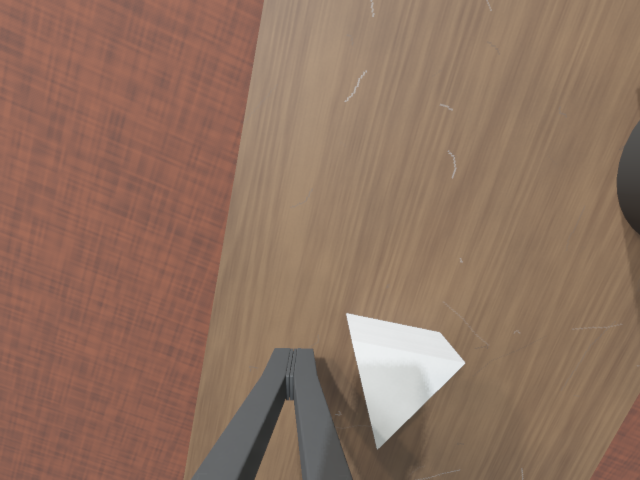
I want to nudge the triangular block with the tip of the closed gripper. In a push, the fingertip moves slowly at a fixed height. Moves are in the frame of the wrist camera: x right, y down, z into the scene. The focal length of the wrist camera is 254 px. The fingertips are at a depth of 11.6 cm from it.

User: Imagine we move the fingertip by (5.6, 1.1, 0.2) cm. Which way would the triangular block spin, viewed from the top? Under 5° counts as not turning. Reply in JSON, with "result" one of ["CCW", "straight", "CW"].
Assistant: {"result": "CW"}
